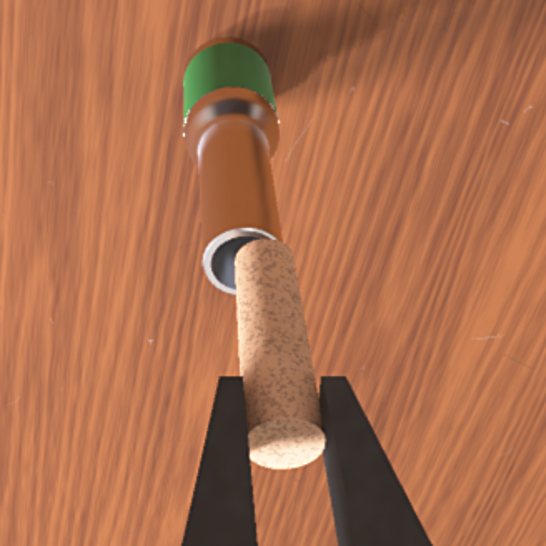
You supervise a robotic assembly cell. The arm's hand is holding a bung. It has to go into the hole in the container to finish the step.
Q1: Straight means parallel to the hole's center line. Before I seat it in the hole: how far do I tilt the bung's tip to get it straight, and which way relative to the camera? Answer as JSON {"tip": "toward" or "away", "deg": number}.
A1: {"tip": "away", "deg": 5.7}
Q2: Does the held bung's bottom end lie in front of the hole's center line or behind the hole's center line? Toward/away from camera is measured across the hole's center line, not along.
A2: in front
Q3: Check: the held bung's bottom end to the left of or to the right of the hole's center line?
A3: right
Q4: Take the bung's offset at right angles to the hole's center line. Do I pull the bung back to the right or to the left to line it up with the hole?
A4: left
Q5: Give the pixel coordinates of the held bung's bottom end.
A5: (264, 261)
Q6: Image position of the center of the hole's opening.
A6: (244, 263)
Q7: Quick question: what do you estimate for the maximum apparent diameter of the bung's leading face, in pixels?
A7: 59 px
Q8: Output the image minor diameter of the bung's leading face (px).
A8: 44 px
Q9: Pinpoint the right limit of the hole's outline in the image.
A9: (277, 259)
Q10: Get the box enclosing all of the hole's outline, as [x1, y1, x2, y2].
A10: [210, 236, 277, 290]
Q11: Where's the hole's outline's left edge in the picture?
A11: (210, 267)
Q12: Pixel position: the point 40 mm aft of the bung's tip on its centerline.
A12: (281, 416)
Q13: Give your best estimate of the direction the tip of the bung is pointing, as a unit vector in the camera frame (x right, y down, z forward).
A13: [-0.01, -0.67, 0.74]
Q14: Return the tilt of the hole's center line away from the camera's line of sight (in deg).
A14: 36.1°
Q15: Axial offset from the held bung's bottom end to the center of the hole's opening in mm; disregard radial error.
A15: 2.5 mm
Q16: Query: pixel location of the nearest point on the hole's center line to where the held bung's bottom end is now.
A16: (244, 270)
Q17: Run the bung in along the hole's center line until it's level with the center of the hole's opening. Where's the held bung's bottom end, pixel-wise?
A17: (263, 254)
